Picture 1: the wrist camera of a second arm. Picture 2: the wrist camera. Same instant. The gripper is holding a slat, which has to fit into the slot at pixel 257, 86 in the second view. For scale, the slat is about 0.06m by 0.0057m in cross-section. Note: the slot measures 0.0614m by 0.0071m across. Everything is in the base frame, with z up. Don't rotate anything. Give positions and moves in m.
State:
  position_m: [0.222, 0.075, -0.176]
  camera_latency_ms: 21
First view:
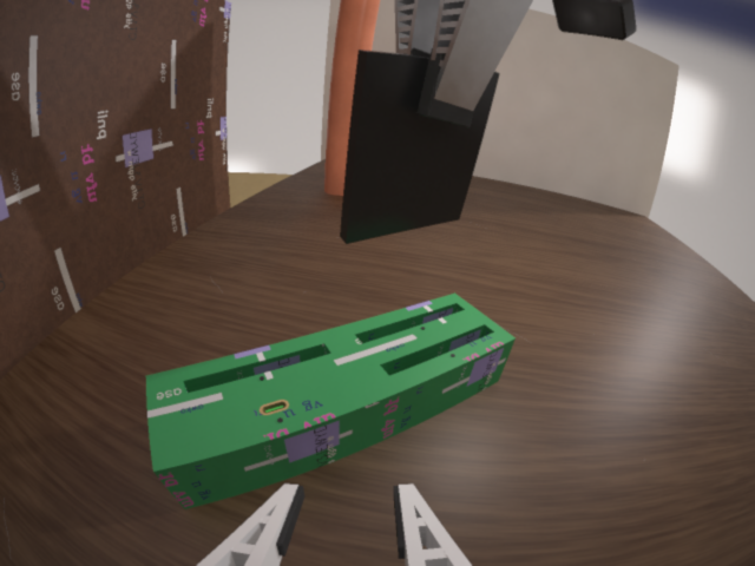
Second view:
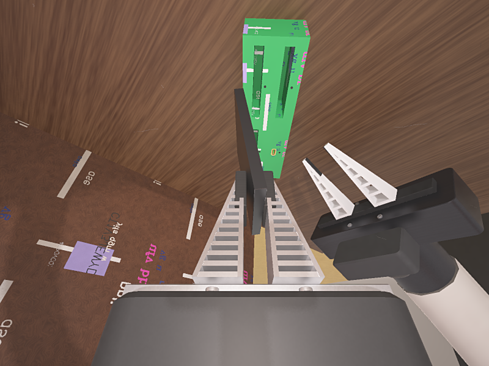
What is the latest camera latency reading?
21 ms
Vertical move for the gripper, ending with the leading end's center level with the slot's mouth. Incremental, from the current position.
[0.000, 0.000, -0.044]
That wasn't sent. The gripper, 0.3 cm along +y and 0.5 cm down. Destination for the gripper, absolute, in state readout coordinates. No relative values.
[0.222, 0.078, -0.181]
